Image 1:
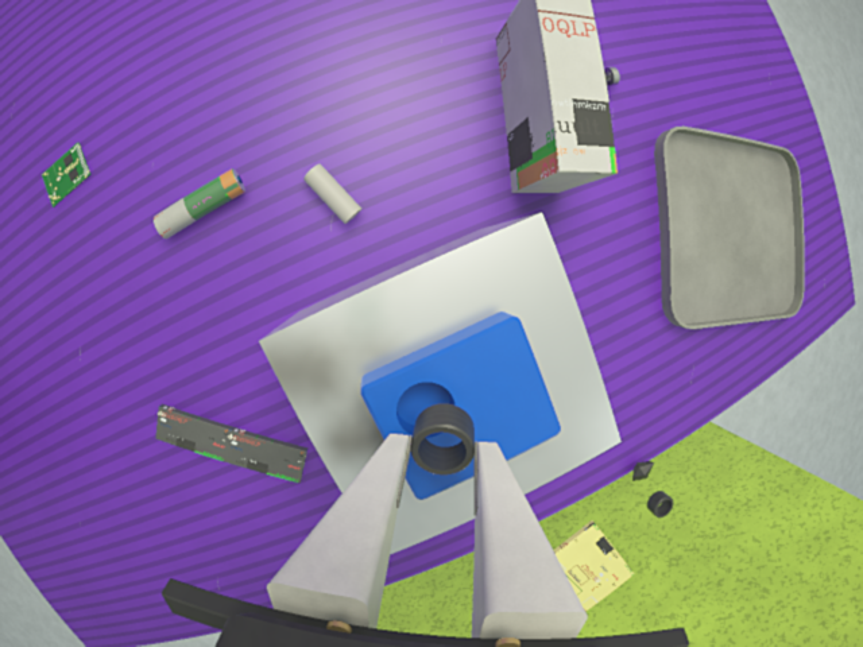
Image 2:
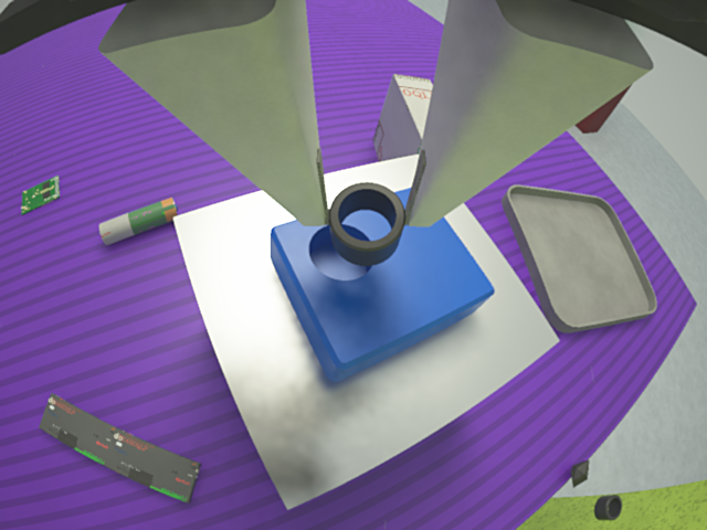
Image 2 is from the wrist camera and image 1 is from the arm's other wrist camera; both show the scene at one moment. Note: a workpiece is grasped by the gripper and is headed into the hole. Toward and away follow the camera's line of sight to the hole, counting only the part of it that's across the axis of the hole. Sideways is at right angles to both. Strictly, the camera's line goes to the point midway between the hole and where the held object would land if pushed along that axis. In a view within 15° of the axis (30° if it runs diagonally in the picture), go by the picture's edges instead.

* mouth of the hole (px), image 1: x=426, y=410
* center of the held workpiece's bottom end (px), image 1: x=444, y=429
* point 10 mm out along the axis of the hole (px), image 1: x=429, y=419
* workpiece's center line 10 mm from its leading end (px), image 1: x=442, y=444
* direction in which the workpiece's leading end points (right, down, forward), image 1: [0.08, -0.35, 0.93]
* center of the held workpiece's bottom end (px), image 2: x=365, y=233
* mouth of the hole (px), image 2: x=342, y=250
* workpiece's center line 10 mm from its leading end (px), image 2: x=366, y=220
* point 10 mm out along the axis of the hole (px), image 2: x=347, y=234
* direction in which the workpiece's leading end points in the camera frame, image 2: [0.00, 0.31, 0.95]
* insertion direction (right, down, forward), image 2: [-0.19, 0.51, 0.84]
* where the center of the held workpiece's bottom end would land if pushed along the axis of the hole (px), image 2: x=356, y=257
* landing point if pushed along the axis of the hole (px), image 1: x=438, y=415
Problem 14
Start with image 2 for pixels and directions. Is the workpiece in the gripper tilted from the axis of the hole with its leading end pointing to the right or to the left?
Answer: right
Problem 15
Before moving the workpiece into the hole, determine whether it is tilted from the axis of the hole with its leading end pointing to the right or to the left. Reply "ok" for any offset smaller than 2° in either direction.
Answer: right
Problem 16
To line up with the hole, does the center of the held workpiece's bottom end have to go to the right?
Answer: no
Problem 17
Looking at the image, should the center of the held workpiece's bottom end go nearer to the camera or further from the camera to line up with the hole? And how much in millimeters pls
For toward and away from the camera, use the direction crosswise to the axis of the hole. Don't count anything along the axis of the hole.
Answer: 0.7 mm further
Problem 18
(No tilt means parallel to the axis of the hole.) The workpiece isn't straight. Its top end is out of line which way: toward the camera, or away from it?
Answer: toward
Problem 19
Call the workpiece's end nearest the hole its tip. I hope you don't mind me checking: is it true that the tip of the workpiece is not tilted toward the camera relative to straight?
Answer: Yes
